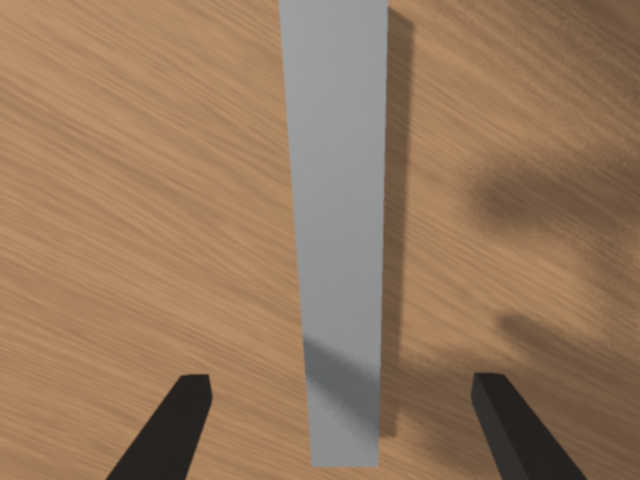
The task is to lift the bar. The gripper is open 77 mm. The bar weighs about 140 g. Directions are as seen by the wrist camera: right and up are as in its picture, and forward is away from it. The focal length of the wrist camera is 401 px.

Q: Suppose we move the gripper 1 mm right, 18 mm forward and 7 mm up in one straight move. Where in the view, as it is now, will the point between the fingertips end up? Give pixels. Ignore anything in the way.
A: (339, 344)

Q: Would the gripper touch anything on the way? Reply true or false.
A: false
